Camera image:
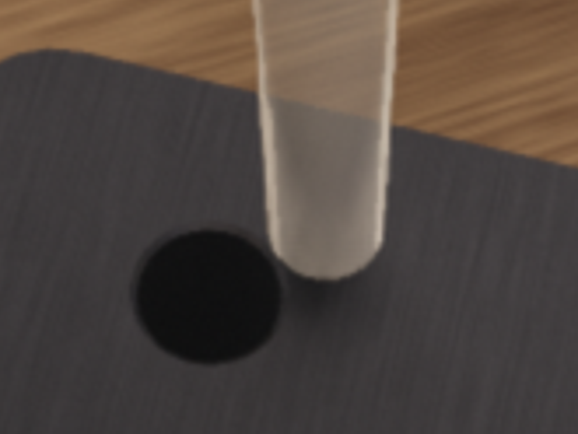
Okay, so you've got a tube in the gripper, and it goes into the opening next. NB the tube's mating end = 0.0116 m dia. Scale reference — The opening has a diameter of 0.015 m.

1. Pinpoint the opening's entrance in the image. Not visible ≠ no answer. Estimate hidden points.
[209, 292]
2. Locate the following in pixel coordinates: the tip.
[325, 230]
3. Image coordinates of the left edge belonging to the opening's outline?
[136, 285]
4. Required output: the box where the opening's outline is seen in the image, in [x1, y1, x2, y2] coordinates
[137, 227, 281, 358]
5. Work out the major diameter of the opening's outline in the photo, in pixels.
146
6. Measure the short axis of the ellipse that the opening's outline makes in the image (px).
131
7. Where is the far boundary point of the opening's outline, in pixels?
[216, 227]
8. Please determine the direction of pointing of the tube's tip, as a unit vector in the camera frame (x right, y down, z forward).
[0.00, 0.33, 0.94]
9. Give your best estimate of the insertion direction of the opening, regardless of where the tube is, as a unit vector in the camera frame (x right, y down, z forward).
[-0.07, 0.32, 0.94]
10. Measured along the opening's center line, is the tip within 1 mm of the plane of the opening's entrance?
no
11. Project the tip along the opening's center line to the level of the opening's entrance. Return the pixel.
[322, 254]
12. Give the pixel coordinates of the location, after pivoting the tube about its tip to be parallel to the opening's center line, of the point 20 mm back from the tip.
[341, 131]
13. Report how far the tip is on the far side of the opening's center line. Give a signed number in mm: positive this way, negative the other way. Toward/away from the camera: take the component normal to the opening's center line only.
5.6
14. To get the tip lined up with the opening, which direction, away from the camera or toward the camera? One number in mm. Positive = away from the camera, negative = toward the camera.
-5.6
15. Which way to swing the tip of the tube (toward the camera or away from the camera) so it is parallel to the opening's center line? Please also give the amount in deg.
0 deg
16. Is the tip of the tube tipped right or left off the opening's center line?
right
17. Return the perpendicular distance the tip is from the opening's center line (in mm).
12.5
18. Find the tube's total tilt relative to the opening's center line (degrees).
4
